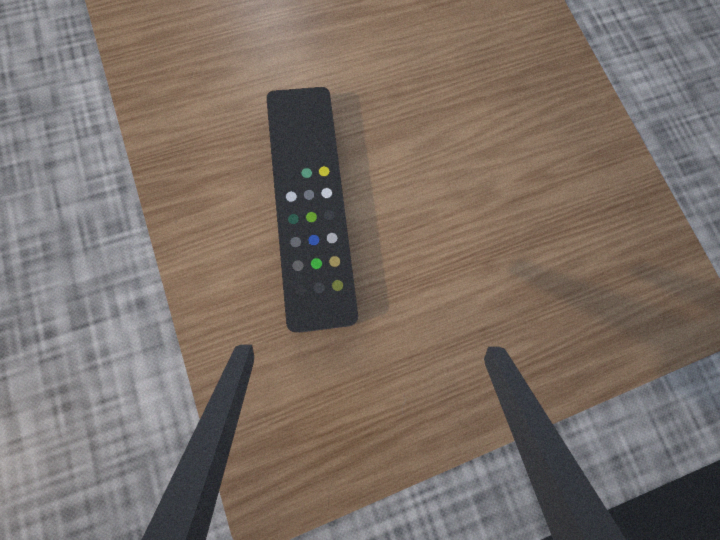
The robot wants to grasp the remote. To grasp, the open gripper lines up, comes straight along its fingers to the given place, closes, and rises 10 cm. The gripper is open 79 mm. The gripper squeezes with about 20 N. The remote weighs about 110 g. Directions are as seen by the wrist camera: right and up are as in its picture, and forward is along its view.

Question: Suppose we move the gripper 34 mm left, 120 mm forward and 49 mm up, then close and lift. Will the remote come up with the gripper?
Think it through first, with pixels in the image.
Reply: Open fingertips: (257, 237) and (373, 240)
Their height above the table: 11 mm
Way in: clear.
The fingers overlap it by 14 mm from their tips.
Width at the pads: 47 mm
Once gripped, the pads press on it about 10° from head-on.
Weight: about 110 g
Center of mass: (310, 205)
The pads can hold that.
Answer: Yes
